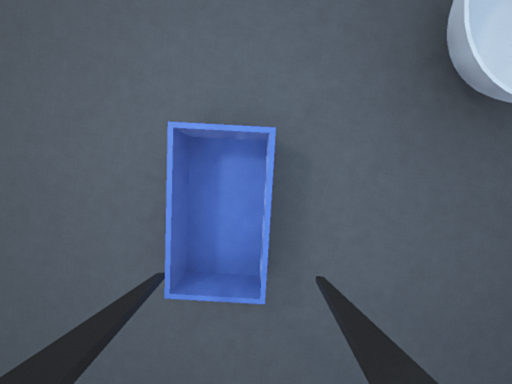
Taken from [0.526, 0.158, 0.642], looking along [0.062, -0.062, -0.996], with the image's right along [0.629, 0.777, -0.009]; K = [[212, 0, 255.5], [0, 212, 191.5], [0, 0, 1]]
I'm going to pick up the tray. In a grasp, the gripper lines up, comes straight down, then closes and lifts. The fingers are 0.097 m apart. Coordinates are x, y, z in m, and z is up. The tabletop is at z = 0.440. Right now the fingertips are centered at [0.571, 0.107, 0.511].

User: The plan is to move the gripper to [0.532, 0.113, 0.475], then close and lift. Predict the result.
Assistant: It's held firmly, and lifts cleanly.

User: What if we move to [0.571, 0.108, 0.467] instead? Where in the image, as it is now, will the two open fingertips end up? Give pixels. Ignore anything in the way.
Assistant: [188, 249] and [302, 252]

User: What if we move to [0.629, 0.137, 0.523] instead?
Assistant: [257, 328] and [420, 332]

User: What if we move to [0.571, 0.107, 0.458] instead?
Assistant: [191, 246] and [299, 249]

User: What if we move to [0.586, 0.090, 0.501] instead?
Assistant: [167, 298] and [305, 301]

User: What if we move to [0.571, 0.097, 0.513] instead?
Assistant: [151, 286] and [303, 289]

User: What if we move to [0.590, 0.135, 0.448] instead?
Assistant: [230, 240] and [333, 242]

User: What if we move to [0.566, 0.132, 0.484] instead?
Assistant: [201, 234] and [328, 236]

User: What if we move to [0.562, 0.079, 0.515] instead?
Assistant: [119, 294] and [272, 297]
